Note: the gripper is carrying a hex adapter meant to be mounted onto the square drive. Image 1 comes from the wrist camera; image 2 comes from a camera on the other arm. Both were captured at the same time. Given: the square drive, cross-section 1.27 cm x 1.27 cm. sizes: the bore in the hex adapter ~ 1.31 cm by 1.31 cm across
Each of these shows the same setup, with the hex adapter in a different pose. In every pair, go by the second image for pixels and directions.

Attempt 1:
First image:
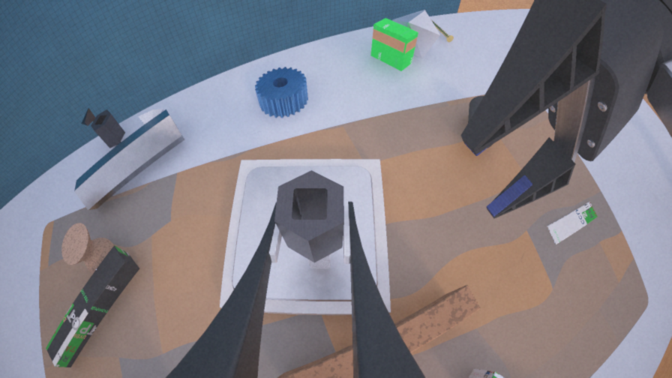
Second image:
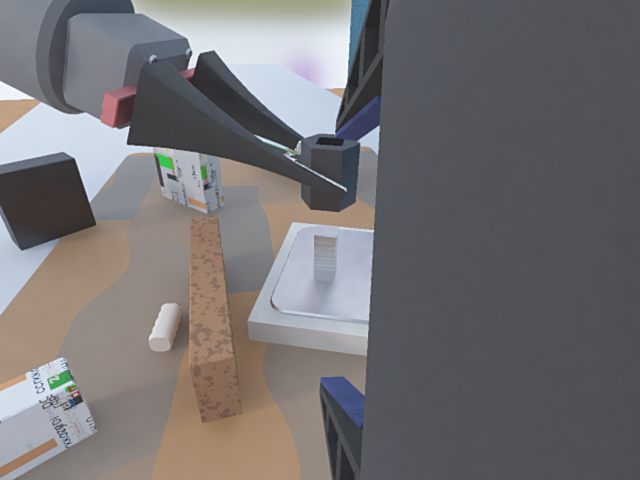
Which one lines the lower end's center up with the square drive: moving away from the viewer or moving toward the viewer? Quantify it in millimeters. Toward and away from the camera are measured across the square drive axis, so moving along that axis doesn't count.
0.0 mm

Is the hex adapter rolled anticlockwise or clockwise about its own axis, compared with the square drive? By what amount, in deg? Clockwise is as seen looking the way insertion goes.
0.0 degrees
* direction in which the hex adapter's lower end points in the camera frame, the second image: [-0.02, 0.85, 0.52]
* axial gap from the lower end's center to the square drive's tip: 18.7 mm

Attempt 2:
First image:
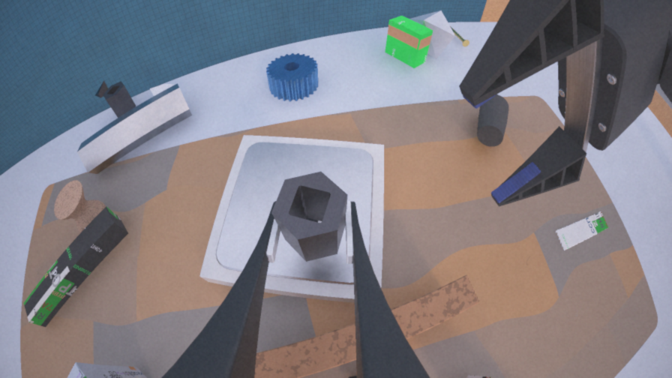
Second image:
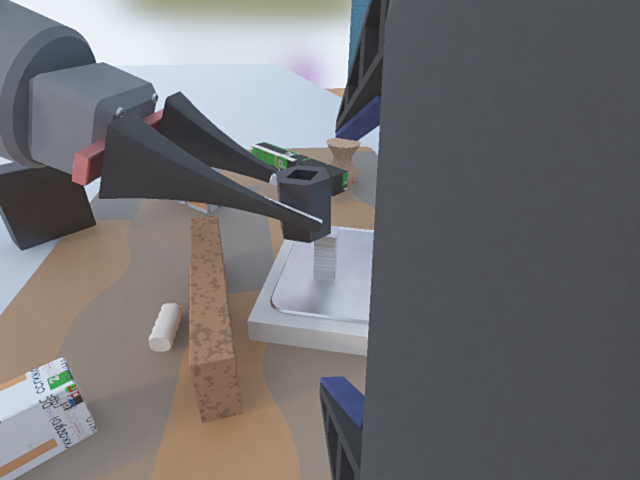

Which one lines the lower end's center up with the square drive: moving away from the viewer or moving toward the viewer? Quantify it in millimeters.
4.2 mm away

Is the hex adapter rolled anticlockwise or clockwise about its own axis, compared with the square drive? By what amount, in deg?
9.8 degrees clockwise
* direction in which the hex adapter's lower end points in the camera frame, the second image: [0.02, 0.86, 0.51]
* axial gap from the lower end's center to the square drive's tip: 2.6 mm

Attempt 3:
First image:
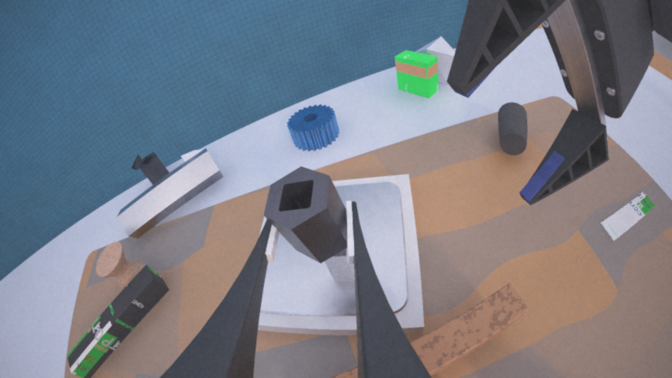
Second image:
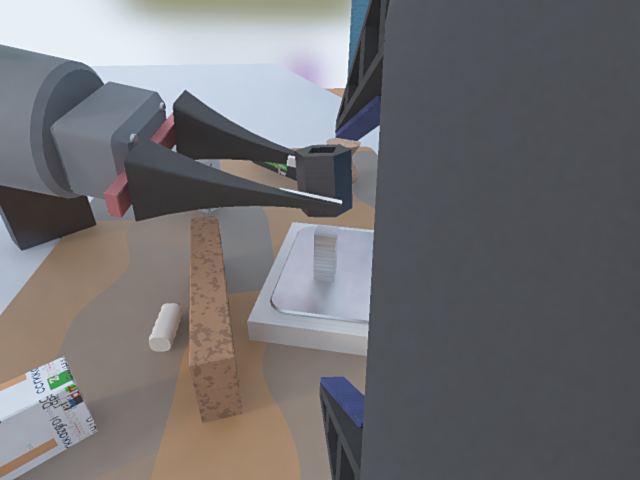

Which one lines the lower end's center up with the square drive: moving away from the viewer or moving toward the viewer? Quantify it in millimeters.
2.7 mm toward

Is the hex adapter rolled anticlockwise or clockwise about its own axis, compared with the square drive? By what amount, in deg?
0.3 degrees clockwise
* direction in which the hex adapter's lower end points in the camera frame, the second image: [0.06, 0.90, 0.44]
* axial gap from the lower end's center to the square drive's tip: 12.7 mm

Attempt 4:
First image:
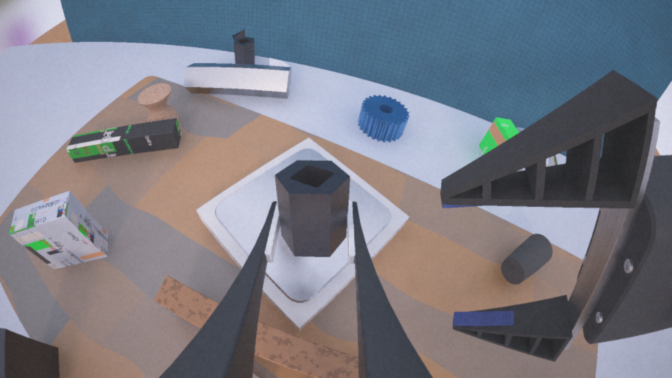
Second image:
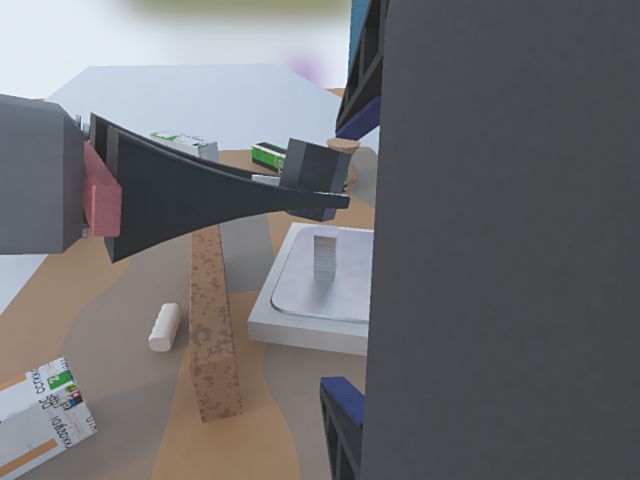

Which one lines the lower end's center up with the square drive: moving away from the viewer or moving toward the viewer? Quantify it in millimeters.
22.6 mm away

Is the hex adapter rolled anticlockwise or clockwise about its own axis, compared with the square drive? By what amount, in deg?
11.6 degrees anticlockwise
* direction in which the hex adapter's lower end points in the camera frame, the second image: [-0.25, 0.94, 0.25]
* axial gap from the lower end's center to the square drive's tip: 22.8 mm

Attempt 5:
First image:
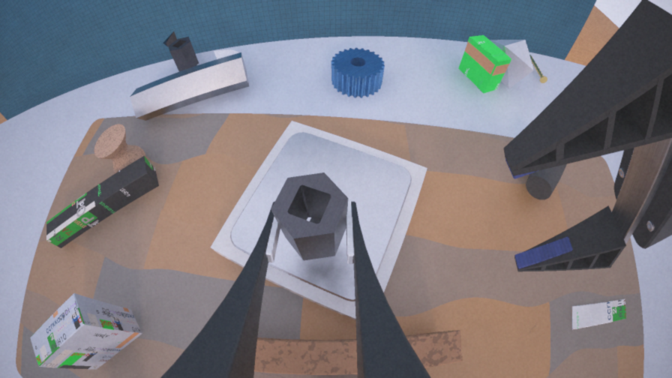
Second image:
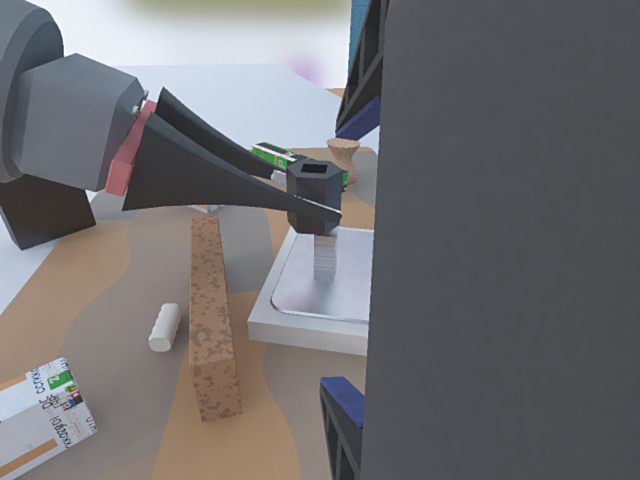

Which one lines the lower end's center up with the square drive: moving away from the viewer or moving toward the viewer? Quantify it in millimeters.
1.0 mm toward

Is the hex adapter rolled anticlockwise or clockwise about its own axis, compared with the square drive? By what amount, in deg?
3.0 degrees anticlockwise
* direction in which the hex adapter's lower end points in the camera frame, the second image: [-0.02, 0.85, 0.52]
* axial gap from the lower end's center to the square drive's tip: 4.1 mm
